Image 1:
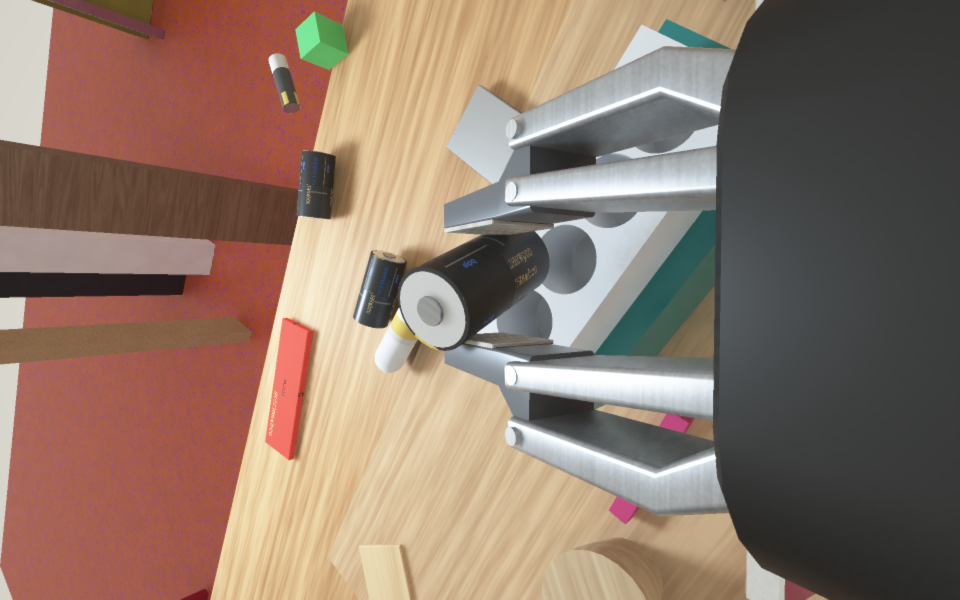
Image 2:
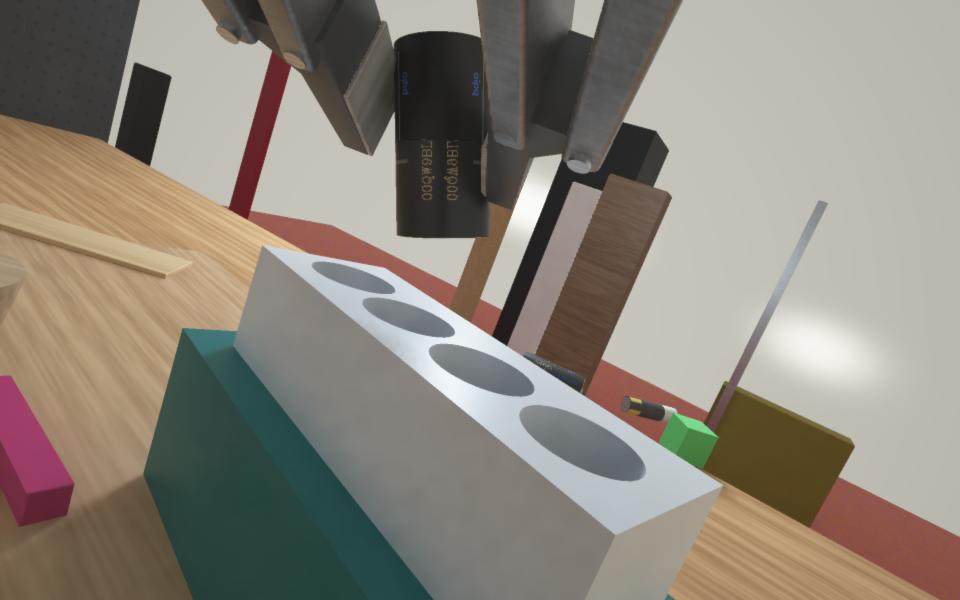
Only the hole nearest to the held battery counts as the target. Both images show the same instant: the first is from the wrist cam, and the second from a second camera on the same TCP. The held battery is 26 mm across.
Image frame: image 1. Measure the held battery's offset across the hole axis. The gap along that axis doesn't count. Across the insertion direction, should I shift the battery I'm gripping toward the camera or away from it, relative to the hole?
I should shift it toward the camera.

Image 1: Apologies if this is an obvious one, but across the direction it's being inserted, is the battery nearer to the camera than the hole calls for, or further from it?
further

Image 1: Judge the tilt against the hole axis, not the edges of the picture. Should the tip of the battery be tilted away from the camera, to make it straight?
No

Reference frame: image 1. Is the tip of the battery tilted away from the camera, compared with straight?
Yes

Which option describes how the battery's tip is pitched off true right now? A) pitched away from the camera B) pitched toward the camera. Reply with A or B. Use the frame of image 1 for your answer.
A

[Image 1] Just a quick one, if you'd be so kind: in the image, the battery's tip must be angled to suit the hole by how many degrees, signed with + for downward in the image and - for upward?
+20°

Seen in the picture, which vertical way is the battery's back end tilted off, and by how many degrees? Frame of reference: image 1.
Down, 20°

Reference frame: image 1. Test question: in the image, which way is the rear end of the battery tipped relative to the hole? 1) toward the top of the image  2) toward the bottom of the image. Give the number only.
2
